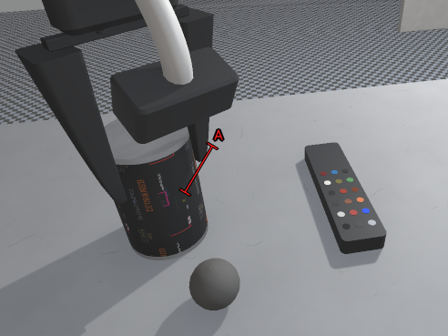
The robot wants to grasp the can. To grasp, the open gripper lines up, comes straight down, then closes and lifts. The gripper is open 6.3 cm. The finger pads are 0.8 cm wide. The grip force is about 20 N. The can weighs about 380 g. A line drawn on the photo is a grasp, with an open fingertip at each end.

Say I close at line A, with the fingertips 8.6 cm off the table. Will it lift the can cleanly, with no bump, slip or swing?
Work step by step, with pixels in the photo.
Open fingertips: (185, 192) and (212, 145)
Way in: clear.
Between the pads: nothing. They close 0.6 cm to the side of it.
Answer: No.
